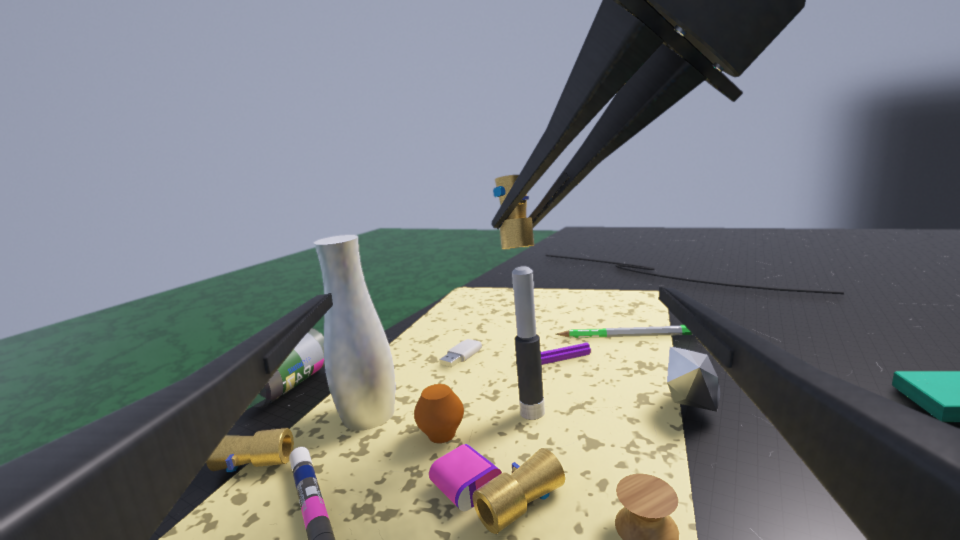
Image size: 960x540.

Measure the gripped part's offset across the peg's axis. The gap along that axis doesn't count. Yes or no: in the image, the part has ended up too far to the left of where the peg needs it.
Yes

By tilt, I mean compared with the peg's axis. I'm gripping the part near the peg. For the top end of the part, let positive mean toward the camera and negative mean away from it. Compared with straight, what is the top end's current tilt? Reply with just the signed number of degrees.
-12.8

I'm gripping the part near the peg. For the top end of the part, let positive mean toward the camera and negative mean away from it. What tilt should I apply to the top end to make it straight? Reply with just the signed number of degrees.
12.8

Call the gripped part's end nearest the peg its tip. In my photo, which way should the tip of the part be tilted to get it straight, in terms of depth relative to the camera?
Away from the camera

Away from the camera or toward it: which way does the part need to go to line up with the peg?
toward

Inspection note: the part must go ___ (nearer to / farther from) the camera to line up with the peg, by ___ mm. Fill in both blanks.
Nearer to, 8.4 mm

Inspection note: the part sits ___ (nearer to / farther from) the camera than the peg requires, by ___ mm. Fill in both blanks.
Farther from, 8.4 mm

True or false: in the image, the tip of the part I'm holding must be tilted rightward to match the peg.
False

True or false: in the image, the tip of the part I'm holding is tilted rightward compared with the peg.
True

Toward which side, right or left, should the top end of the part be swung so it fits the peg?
right
